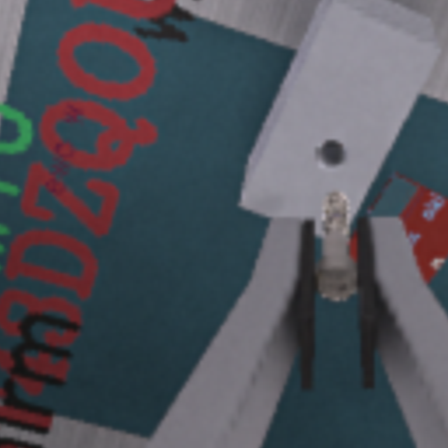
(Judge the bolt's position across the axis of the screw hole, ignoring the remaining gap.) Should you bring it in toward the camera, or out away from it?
In toward the camera
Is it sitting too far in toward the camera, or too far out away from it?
Too far out away from it
